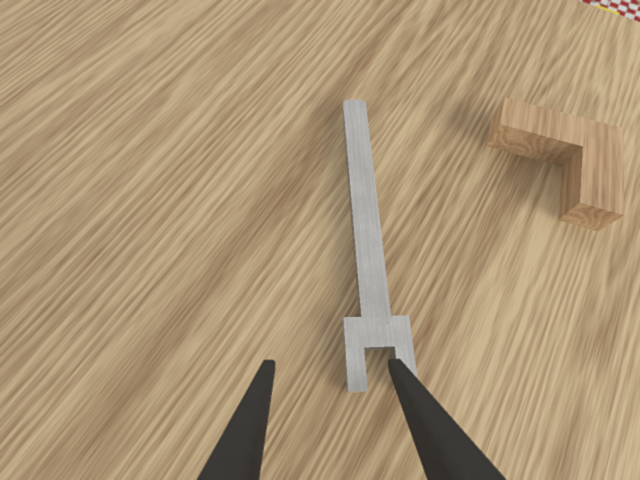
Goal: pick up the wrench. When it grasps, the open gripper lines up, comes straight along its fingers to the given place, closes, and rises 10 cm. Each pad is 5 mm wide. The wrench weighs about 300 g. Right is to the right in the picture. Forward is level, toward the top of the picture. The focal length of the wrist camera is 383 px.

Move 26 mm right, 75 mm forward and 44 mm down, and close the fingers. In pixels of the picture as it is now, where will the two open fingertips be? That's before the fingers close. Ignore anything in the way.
(329, 247) and (407, 247)

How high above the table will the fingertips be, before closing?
9 mm

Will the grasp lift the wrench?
Yes.

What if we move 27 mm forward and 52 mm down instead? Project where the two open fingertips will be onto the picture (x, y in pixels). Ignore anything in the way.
(284, 328) and (367, 328)

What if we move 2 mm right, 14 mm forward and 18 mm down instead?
(283, 339) and (382, 338)
